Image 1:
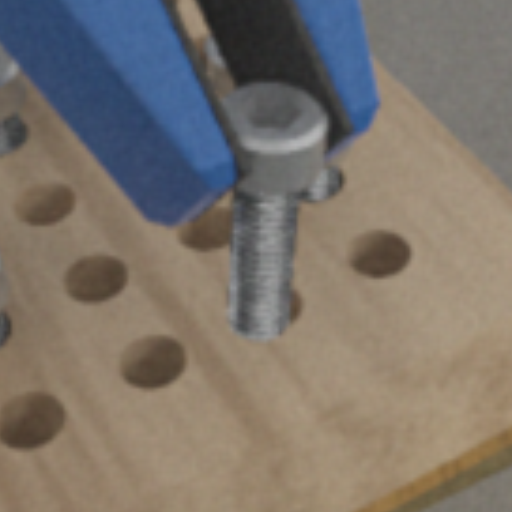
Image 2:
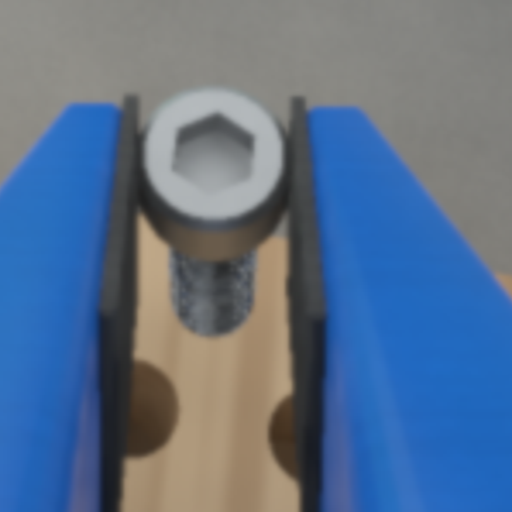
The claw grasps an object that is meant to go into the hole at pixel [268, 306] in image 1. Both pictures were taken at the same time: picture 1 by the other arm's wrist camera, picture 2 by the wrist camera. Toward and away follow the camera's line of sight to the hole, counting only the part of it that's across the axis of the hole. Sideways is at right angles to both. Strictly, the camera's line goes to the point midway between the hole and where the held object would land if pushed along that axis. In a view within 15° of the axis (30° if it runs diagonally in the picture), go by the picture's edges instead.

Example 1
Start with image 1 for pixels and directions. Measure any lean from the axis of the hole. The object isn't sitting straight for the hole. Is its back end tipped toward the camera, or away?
Away
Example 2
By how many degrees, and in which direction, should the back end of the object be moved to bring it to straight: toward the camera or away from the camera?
4°, toward the camera
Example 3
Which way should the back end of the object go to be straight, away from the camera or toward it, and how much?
Toward the camera, 4 degrees.
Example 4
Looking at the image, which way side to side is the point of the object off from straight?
Left
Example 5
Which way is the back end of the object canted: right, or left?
It's canted right.
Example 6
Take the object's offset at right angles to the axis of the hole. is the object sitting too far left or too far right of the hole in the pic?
too far left
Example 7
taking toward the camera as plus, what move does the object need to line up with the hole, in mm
-7 mm
